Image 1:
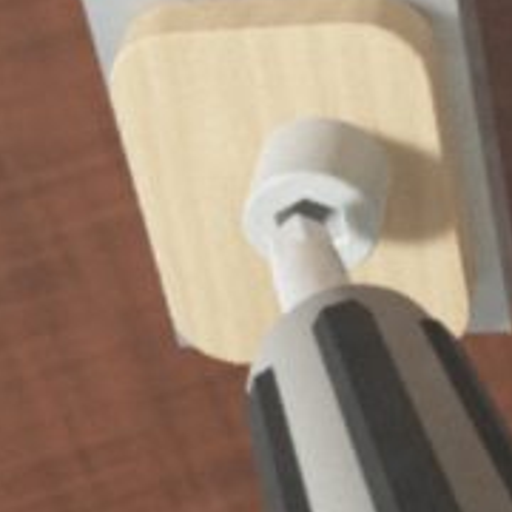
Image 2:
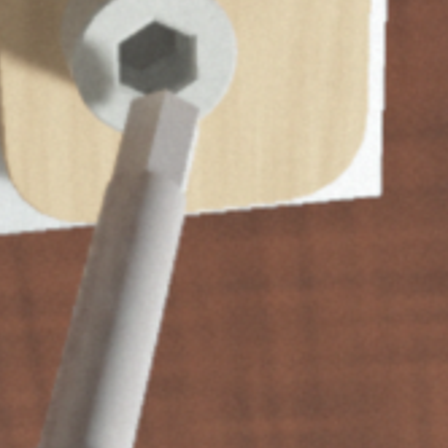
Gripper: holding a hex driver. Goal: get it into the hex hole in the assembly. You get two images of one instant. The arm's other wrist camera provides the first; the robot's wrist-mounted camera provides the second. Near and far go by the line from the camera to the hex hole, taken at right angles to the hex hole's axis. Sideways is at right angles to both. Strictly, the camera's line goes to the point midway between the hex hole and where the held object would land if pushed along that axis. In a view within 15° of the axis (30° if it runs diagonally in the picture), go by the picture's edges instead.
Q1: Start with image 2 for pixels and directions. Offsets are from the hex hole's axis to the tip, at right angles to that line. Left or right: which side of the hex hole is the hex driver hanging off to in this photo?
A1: left

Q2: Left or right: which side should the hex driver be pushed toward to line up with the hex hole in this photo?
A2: right

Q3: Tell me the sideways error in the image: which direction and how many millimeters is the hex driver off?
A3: Left, 1.3 mm

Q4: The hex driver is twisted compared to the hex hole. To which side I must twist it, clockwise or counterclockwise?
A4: Counterclockwise

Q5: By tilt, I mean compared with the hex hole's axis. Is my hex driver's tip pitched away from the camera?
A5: No.

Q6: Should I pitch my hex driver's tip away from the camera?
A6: Yes.

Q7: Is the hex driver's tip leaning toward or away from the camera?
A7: It's leaning toward the camera.

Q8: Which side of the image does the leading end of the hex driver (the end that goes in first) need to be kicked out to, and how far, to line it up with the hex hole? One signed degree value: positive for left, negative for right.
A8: 28°

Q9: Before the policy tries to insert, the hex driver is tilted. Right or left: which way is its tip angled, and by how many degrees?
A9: Right, 28 degrees

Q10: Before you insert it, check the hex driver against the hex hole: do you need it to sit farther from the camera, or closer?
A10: Closer

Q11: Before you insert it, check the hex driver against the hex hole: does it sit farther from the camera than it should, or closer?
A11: Farther
